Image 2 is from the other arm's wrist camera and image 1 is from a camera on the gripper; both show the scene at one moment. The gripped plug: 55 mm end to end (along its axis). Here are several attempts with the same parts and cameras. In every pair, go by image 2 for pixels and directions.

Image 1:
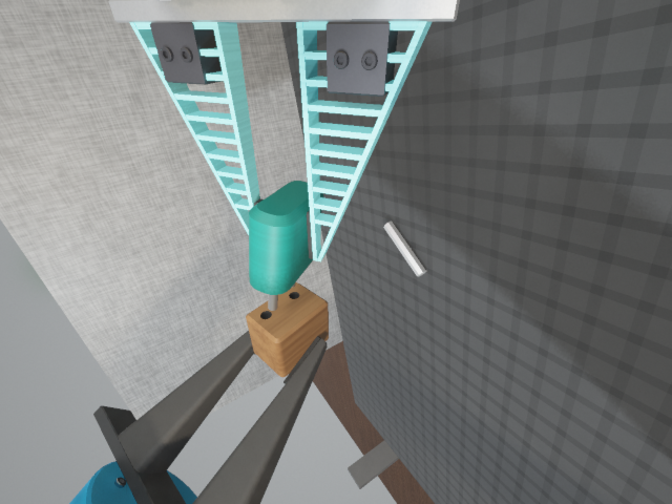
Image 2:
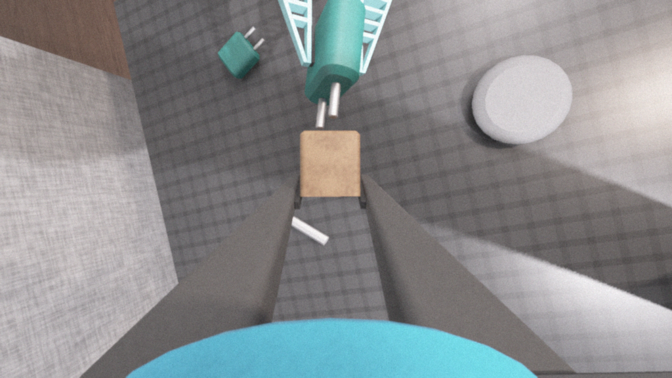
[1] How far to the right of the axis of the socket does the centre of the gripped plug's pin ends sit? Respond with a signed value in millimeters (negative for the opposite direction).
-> +2.1
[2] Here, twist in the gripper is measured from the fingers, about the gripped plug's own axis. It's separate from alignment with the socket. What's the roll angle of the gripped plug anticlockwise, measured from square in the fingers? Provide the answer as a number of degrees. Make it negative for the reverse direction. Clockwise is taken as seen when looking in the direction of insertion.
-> 0
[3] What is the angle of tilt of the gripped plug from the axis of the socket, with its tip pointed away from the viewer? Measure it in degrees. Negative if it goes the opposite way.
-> -6
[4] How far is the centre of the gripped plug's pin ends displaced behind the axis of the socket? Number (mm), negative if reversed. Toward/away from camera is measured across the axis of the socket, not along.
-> +0.3
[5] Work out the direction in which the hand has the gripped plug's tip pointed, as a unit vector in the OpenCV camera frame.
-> [-0.10, 0.99, -0.10]

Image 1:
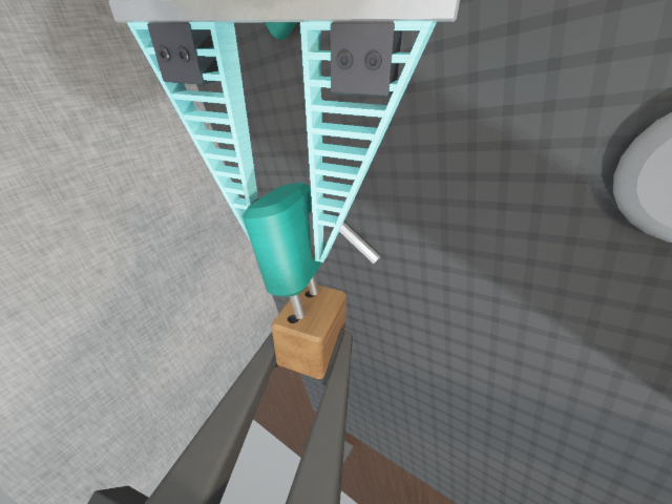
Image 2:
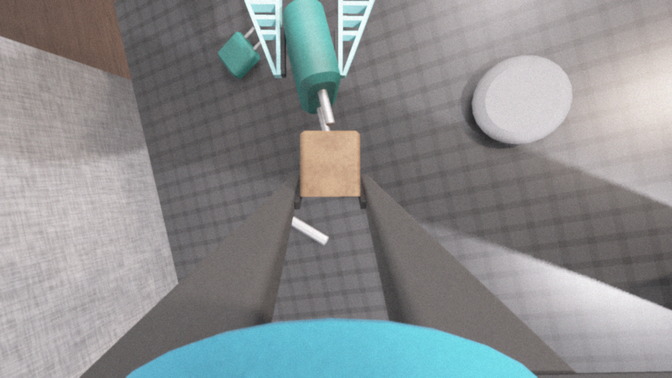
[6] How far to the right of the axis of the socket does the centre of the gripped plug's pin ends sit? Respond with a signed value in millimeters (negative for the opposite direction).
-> +3.7
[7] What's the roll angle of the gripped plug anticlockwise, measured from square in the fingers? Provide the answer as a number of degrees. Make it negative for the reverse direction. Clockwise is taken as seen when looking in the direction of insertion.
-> +5
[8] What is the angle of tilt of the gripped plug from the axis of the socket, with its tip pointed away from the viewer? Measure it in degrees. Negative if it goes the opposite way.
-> -5
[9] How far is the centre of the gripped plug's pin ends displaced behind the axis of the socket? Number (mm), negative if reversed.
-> -1.0
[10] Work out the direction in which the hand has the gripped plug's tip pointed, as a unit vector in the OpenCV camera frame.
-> [0.24, 0.97, -0.06]

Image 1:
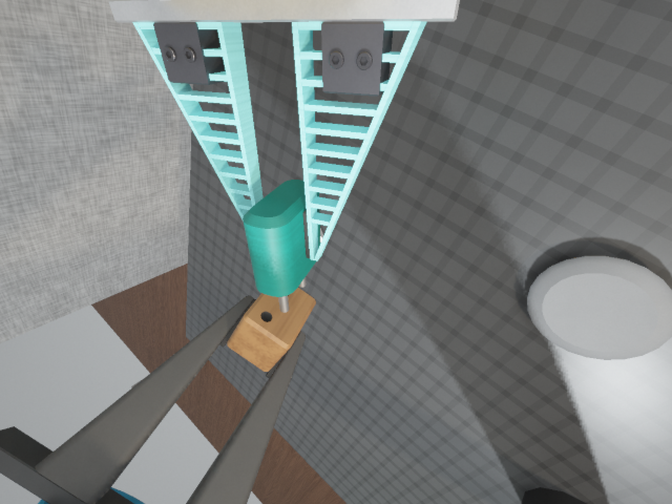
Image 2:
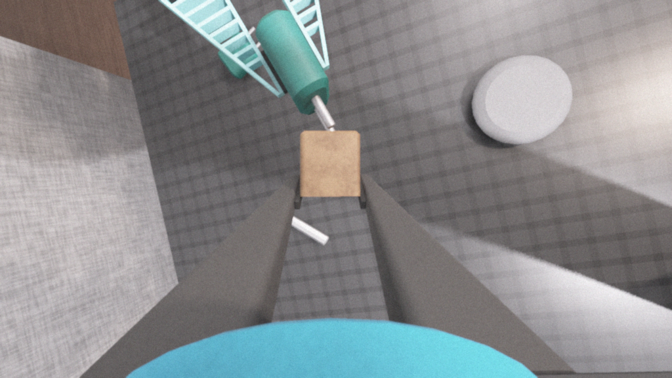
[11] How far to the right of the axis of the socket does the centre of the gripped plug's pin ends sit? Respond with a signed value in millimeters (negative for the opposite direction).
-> +5.4
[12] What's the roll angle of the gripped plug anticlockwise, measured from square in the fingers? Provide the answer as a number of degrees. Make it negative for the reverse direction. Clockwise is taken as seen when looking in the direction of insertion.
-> 0
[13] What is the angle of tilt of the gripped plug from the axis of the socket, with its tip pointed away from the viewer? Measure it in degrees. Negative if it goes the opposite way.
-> +2
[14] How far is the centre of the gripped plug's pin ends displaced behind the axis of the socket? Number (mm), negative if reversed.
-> +5.9
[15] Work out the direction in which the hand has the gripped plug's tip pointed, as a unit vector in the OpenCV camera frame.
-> [0.51, 0.86, 0.06]

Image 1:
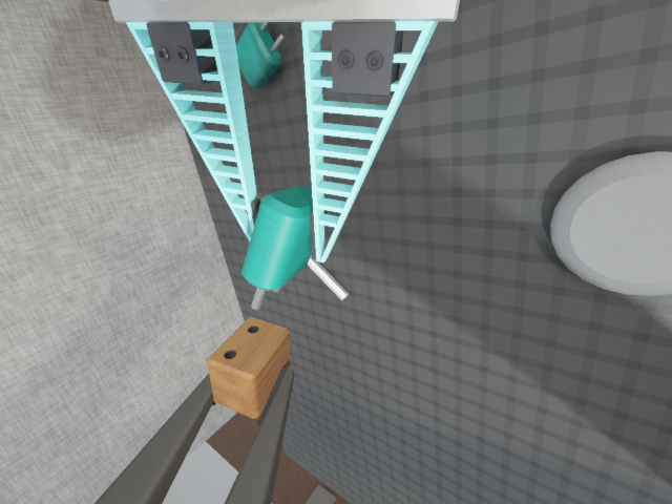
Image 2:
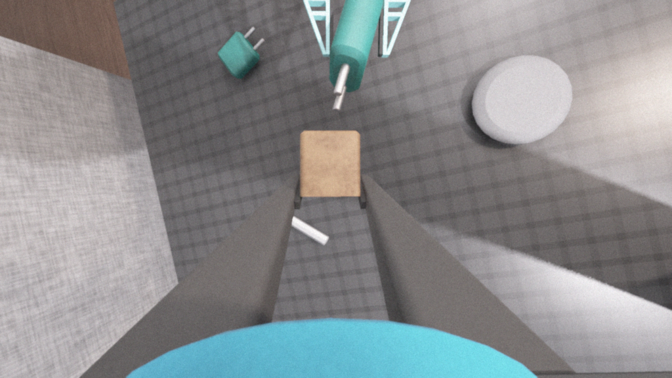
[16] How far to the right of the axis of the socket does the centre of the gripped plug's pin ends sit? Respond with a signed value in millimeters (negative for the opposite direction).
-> +7.9
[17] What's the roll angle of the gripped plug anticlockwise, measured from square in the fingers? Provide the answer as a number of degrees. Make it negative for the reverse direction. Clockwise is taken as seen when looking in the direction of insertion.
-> +1
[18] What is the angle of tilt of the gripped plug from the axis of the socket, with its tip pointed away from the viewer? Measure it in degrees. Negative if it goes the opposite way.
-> -7
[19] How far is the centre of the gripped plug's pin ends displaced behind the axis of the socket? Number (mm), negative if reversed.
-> +11.6
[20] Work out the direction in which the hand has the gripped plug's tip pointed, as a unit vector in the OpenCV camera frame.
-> [-0.27, 0.96, -0.12]

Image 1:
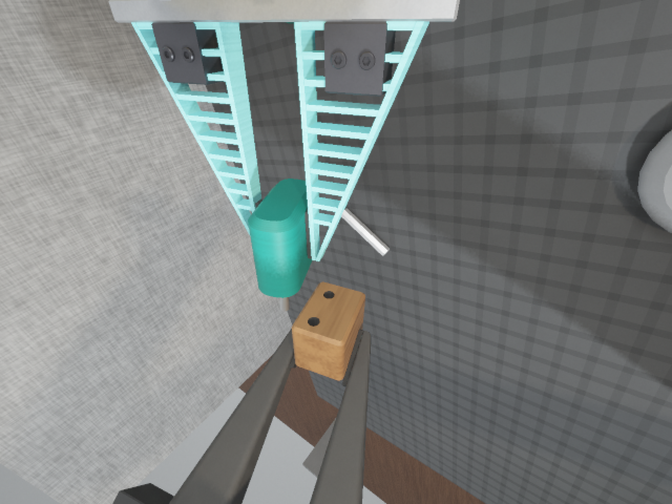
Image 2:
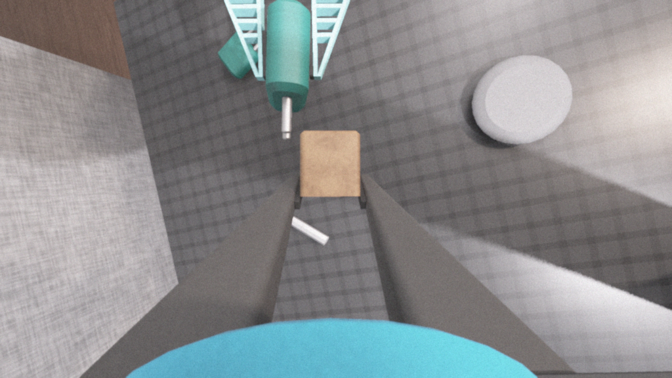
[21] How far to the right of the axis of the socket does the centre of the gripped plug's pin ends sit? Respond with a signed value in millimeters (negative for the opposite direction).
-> -17.3
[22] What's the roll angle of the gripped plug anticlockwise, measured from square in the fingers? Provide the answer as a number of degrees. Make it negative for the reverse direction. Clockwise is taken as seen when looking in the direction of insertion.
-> +9
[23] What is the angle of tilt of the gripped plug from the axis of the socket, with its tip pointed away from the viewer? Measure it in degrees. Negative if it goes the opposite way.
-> +1
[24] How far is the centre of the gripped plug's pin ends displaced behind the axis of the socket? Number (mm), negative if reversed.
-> +3.2
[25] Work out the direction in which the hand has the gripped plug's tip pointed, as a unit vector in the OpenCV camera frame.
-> [-0.03, 1.00, 0.03]

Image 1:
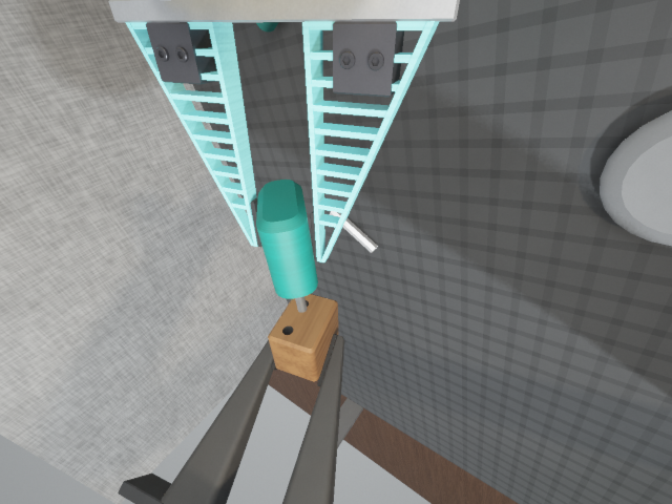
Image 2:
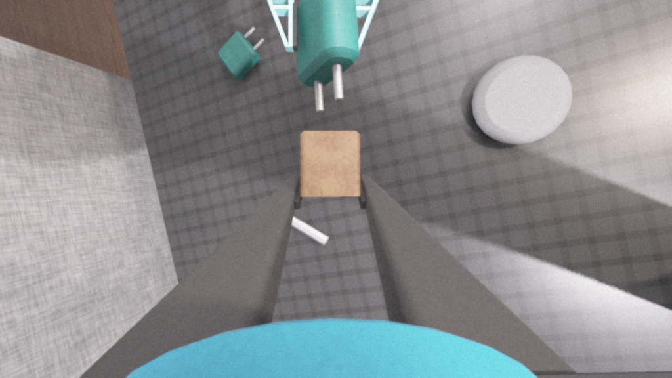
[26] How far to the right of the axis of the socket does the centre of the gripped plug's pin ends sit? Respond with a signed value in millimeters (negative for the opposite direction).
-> +3.8
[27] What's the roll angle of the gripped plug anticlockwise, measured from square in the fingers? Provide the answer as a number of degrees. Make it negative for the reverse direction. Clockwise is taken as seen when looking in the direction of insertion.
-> +30
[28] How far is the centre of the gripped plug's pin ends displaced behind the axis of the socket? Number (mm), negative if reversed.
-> +1.7
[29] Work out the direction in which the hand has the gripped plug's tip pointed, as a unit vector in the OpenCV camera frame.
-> [0.07, 1.00, 0.01]
